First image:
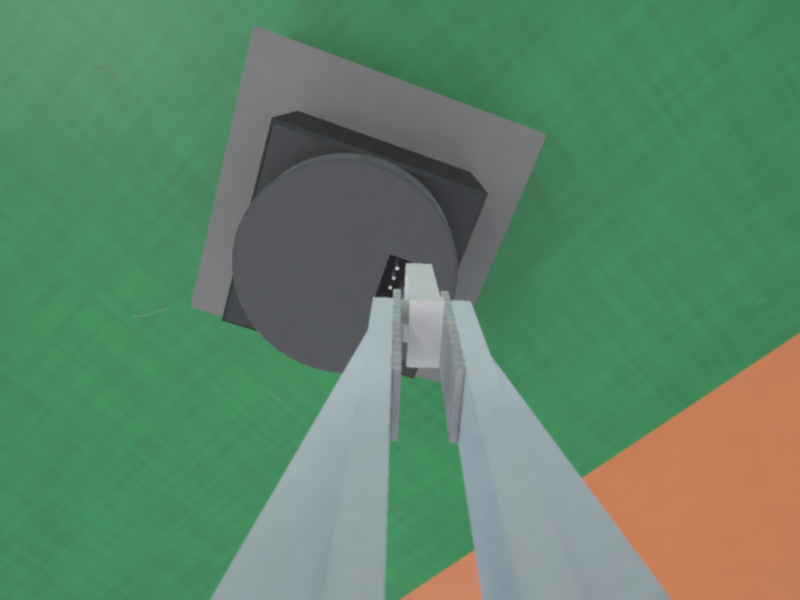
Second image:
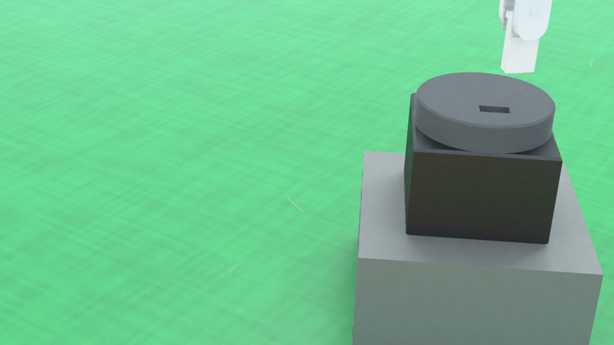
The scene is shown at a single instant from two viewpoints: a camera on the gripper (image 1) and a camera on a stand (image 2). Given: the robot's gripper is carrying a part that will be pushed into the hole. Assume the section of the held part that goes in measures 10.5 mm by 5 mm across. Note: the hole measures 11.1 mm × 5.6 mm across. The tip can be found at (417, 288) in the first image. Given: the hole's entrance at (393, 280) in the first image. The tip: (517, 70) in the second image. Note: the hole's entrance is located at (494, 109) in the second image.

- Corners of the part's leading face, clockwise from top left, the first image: (405, 262), (431, 263), (428, 312), (403, 312)
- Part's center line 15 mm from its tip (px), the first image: (422, 319)
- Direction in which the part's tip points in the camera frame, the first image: [-0.03, -0.37, 0.93]
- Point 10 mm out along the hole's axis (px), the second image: (498, 84)
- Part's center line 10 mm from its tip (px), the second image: (521, 44)
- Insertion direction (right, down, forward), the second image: [-0.04, 0.89, 0.46]
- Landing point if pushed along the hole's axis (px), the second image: (510, 113)
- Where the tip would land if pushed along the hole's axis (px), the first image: (414, 262)

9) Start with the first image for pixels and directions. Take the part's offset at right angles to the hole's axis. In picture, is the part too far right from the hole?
Yes

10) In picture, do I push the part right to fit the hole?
No

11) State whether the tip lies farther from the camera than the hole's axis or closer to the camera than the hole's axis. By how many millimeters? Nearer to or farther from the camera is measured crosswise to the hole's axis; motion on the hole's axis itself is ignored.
4.1 mm closer

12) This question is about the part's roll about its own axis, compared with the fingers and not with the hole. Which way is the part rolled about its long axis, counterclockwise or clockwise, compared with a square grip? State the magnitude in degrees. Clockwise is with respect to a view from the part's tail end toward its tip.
0°

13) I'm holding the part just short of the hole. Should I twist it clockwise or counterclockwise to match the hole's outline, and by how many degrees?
Clockwise, 17 degrees.

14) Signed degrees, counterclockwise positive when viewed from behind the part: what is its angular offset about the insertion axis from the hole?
+17

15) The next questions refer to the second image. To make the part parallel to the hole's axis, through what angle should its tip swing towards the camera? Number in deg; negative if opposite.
+2

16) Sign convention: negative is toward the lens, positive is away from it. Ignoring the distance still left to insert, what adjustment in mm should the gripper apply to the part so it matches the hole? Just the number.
2.3

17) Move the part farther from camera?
Yes
